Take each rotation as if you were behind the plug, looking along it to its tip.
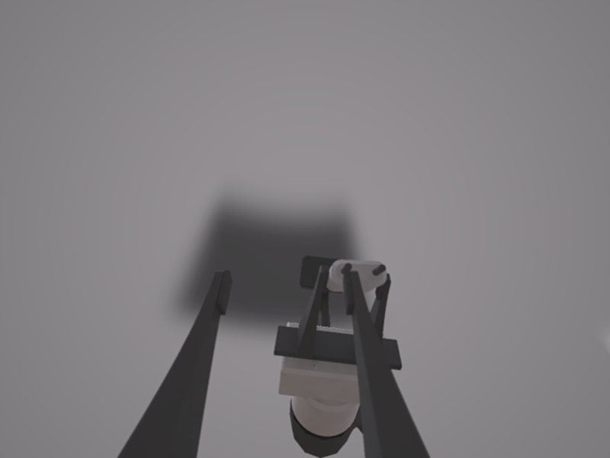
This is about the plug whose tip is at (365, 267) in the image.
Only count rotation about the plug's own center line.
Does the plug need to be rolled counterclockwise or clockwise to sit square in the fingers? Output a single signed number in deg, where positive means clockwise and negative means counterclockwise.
-4.8
